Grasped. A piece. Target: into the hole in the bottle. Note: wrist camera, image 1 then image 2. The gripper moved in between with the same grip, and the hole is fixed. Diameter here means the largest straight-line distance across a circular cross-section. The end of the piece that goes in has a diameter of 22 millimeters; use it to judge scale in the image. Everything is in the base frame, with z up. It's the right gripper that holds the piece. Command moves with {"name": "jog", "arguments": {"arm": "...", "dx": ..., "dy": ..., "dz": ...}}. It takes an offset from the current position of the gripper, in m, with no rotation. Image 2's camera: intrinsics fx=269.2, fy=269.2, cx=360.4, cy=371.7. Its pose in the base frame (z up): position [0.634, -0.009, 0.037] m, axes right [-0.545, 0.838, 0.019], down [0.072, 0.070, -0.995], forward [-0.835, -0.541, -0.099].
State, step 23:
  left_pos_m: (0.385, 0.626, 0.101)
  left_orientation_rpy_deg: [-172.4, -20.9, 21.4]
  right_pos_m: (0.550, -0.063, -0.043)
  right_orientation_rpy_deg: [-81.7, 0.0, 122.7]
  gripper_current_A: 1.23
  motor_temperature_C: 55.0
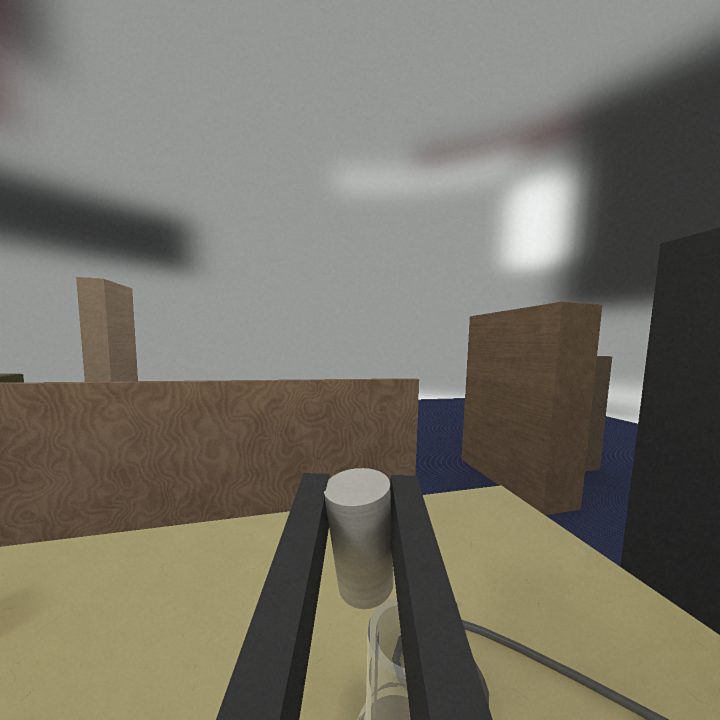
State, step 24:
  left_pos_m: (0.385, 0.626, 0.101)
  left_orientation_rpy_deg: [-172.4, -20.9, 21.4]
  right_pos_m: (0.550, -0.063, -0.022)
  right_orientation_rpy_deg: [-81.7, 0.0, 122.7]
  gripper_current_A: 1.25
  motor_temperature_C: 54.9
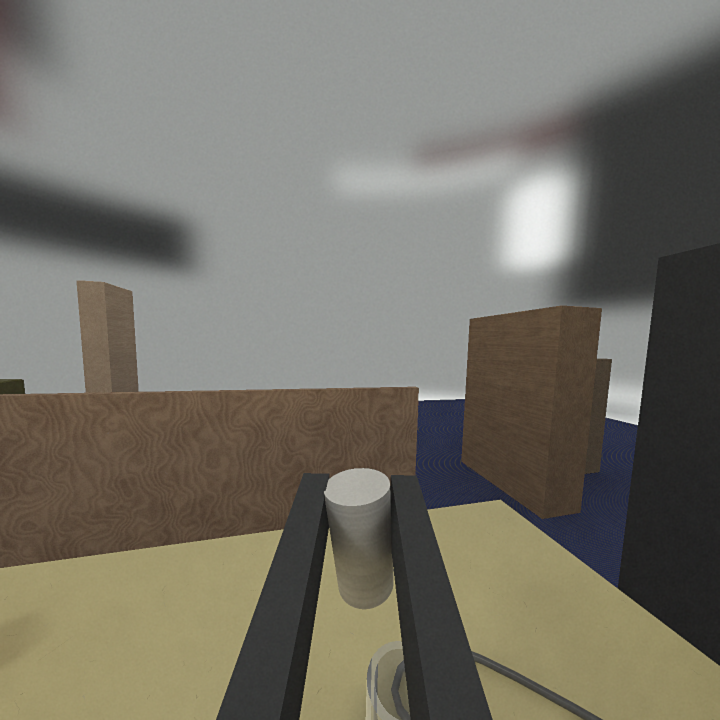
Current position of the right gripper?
(0.550, -0.063, -0.022)
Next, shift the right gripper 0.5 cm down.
{"name": "jog", "arguments": {"arm": "right", "dx": 0.000, "dy": 0.000, "dz": -0.005}}
